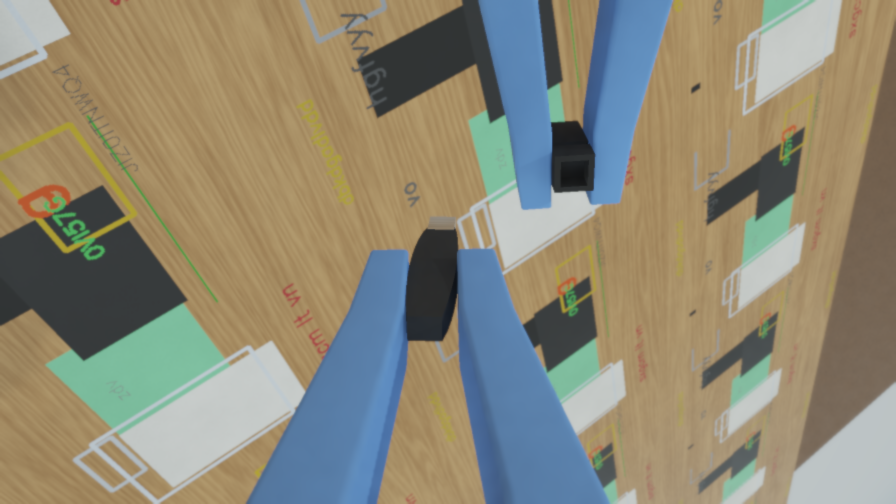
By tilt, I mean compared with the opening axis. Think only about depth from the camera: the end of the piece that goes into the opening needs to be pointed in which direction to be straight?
Toward the camera
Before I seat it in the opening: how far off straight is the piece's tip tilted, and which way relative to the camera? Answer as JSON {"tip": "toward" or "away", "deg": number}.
{"tip": "away", "deg": 8}
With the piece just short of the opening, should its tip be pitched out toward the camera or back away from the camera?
Out toward the camera
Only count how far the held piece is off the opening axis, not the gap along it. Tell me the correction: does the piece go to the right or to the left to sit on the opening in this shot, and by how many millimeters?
To the right, 31.1 millimeters
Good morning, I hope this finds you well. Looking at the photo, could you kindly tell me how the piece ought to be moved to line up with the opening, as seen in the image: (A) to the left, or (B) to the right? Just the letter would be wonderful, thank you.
B
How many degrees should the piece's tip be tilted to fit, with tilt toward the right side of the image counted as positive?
-2°
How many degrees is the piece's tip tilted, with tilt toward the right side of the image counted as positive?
2°
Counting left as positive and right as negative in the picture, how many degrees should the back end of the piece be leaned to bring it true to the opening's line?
-2°
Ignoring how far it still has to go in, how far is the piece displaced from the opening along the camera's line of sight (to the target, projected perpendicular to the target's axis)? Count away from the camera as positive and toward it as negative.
+5.2 mm
